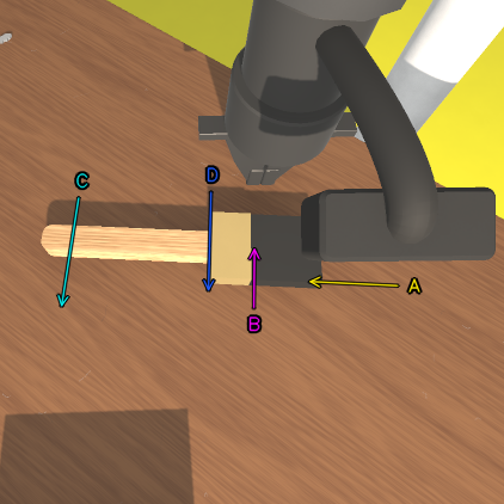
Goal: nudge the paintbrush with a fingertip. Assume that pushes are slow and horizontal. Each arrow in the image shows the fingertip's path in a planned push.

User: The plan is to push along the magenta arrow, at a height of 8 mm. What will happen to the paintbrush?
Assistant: It slides, and turns counterclockwise by about 15° (seen from above).
